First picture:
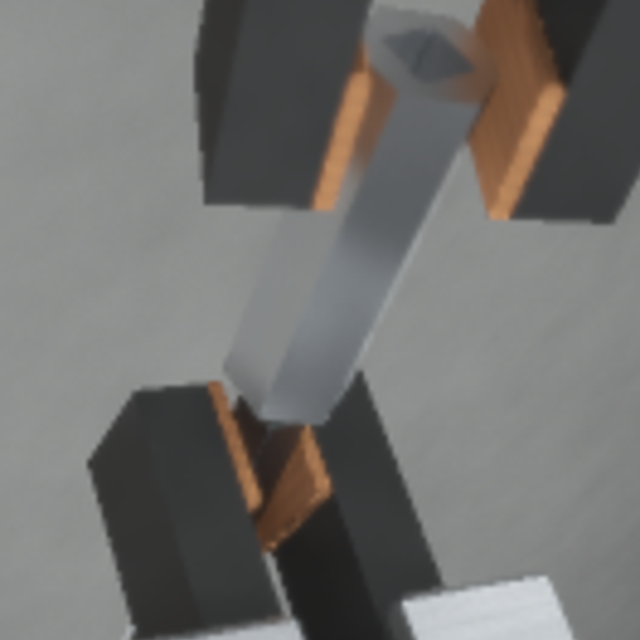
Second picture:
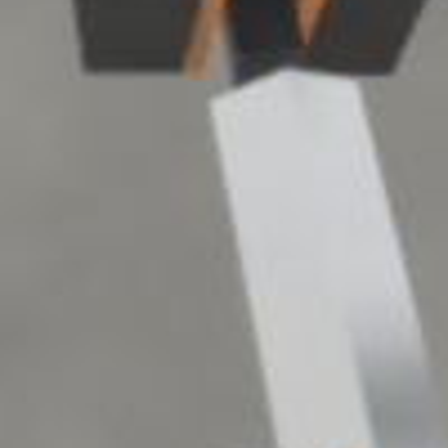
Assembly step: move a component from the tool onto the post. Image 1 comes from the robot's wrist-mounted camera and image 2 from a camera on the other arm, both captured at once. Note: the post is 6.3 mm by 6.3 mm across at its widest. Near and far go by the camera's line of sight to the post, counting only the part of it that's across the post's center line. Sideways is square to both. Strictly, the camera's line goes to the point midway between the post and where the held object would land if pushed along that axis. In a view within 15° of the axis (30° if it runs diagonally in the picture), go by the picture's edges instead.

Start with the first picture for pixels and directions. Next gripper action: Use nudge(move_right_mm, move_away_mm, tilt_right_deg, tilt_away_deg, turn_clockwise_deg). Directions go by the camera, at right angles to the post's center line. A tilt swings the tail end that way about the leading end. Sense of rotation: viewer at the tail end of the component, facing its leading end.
nudge(0.2, 0.0, 0, 0, 0)
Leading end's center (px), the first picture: [285, 378]
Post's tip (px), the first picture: [277, 399]
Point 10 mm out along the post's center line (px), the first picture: [303, 341]
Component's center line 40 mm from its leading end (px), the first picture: [406, 103]
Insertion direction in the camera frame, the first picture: [-0.19, 0.66, 0.73]
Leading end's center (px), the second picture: [278, 109]
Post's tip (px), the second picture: [270, 76]
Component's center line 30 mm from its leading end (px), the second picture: [348, 424]
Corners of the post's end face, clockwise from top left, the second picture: [243, 65], [302, 57], [296, 87], [239, 94]
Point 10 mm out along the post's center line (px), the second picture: [290, 171]
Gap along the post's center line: 3.5 mm
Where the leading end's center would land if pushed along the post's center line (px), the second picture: [271, 76]
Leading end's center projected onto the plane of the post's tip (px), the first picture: [276, 398]
